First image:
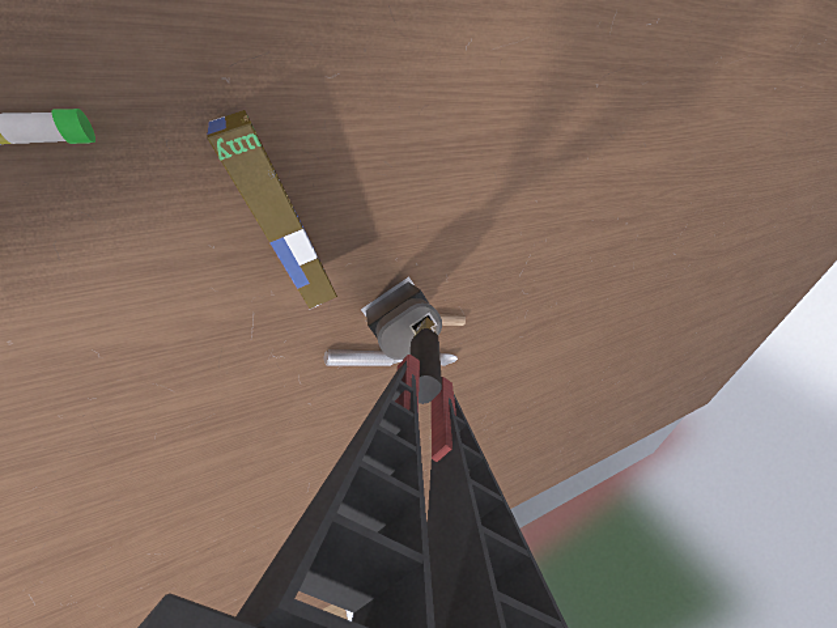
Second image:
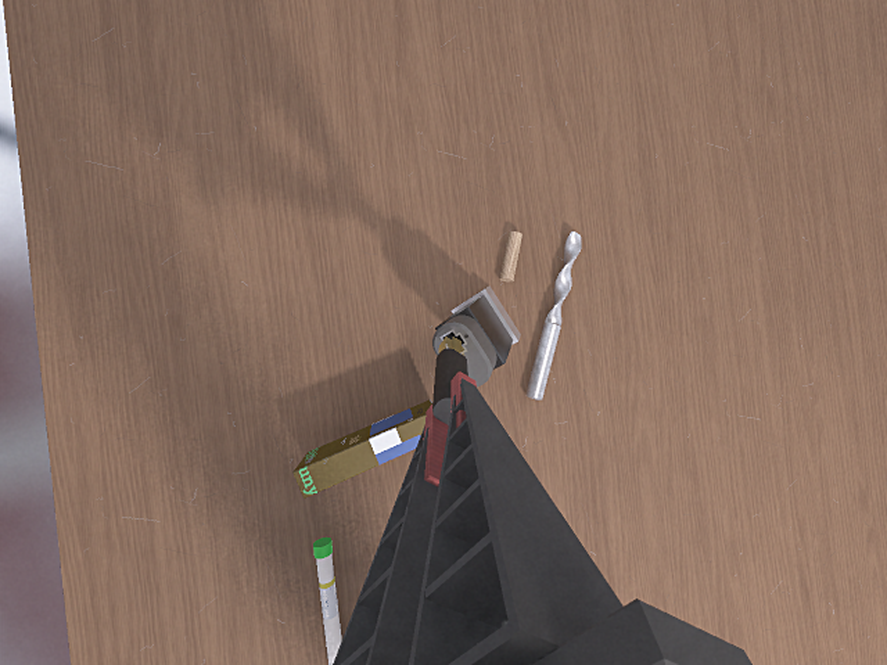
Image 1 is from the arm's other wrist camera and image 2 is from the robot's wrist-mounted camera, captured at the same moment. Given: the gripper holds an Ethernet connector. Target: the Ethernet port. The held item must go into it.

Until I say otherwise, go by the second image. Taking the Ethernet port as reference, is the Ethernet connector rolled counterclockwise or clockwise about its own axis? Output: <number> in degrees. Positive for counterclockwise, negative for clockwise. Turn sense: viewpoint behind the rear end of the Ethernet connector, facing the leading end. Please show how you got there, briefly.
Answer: Across its leading end, its midline runs from [442, 340] to [460, 351]
Matched to the Ethernet port, that would run from [445, 338] to [457, 354]
So it's rolled about 20° counterclockwise
Final answer: 20
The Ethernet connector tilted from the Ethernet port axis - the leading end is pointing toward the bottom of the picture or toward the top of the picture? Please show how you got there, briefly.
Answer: Leading end at [451, 346]
30 mm back along its center line: [451, 376]
If it were straight, that would be at [435, 364]
The difference has a component of 11.6 px toward the bottom of the picture
At about 2.06 px/mm, that's 11.6 / 2.06 = 5.6 mm
Its rear end leans asin(5.6 / 30) = 11° that way, so its leading end points toward the top of the picture
Final answer: Up
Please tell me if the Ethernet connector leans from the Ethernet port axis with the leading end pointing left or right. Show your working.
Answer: Leading end at [451, 346]
30 mm back along its center line: [451, 376]
If it were straight, that would be at [435, 364]
The difference has a component of 15.8 px right
At about 2.12 px/mm, that's 15.8 / 2.12 = 7.5 mm
Its rear end leans asin(7.5 / 30) = 14° that way, so its leading end points left
Final answer: Left
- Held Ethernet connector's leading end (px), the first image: [424, 327]
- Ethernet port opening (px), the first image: [423, 325]
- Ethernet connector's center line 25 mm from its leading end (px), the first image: [424, 350]
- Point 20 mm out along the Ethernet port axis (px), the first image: [430, 334]
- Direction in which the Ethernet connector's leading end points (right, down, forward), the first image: [0.02, -0.44, 0.90]
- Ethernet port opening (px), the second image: [453, 343]
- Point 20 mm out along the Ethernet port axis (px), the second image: [443, 355]
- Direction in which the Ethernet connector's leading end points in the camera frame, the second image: [0.02, -0.44, 0.90]
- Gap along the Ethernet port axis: 4.5 mm
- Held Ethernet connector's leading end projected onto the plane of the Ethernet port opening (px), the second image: [453, 344]
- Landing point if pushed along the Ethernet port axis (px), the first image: [423, 325]
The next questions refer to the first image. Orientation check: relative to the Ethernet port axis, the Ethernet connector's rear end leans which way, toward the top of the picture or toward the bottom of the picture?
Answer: Down
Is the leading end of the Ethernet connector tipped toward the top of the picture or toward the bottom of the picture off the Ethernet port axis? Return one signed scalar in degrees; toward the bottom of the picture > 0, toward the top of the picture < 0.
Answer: -14
